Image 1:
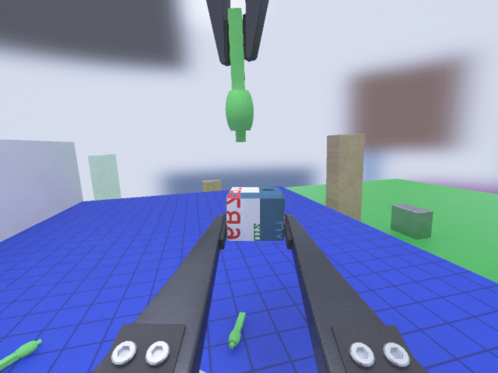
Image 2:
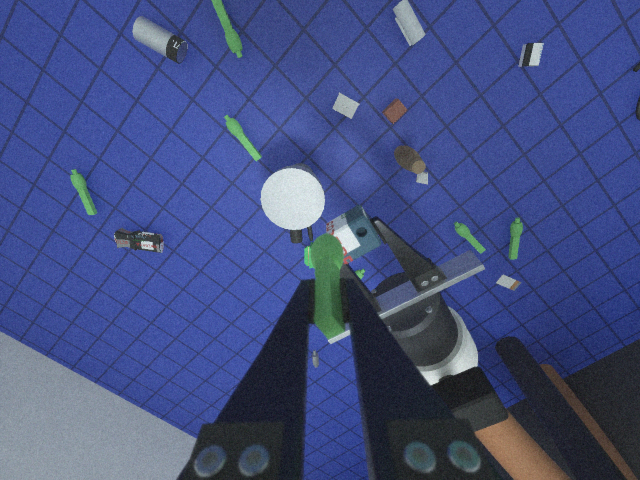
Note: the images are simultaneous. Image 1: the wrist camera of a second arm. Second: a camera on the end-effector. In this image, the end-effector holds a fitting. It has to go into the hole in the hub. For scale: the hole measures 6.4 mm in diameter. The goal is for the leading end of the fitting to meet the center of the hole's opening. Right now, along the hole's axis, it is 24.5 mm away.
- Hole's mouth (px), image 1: (268, 189)
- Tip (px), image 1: (241, 141)
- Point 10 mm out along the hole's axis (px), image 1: (268, 170)
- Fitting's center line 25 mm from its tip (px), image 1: (238, 95)
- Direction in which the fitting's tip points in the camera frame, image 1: [0.04, 0.98, 0.21]
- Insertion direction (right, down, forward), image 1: [0.00, 0.99, 0.17]
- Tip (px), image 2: (326, 237)
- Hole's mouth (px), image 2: (361, 232)
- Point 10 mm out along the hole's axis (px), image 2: (363, 239)
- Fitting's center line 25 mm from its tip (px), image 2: (327, 263)
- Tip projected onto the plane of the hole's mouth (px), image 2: (325, 221)
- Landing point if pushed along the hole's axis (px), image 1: (241, 184)
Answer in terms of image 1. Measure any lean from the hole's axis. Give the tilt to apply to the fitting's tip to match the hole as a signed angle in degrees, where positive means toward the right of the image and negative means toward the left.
-2°
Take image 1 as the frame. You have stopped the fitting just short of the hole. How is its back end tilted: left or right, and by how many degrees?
Left, 2°
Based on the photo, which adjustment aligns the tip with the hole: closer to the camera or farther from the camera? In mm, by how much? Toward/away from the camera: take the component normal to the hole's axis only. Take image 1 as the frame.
18 mm closer
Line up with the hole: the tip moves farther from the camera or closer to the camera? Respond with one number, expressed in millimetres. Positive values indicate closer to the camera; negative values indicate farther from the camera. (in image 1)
18
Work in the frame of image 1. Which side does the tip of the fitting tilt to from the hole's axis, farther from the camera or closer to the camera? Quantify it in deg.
3° farther
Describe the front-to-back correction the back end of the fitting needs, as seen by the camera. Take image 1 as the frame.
Leaning away from the camera
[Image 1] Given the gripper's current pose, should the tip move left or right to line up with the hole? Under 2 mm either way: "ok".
Right
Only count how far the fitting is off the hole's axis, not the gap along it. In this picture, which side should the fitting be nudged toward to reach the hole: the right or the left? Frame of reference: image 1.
It should be nudged toward the right.
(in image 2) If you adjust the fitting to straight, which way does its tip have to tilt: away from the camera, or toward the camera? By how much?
Away from the camera, 3 degrees
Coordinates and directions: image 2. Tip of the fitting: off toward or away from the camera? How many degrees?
Toward, 3°
